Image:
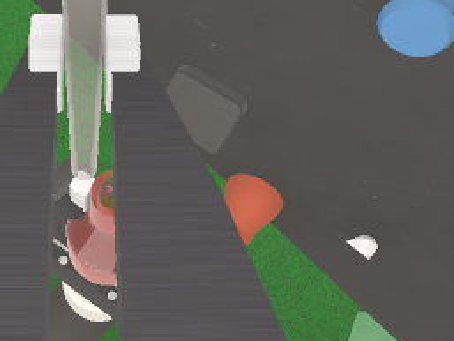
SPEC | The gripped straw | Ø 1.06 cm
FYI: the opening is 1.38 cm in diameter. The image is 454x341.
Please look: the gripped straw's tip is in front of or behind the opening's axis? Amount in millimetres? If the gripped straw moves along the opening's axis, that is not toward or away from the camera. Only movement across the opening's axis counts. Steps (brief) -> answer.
Tip at (83, 168), opening at (114, 193)
Gap along the axis ≈ 3.7 mm
Pushed straight in, it lands at (83, 170)
Its miss has a component of 19.5 px away from the viewer
Scale that way ≈ 2.33 px/mm
Offset = 19.5 / 2.33 = 8.4 mm
Answer: 8.4 mm behind
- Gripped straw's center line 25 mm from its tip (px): (84, 147)
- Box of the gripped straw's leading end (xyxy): [71, 156, 96, 180]
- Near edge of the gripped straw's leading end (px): (82, 180)
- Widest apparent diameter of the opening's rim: 33 px
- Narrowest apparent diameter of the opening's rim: 32 px
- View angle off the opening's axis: 16 degrees
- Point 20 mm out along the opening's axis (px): (116, 178)
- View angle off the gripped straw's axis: 18 degrees
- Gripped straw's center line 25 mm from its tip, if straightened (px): (84, 147)
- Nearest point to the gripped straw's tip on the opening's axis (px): (115, 190)
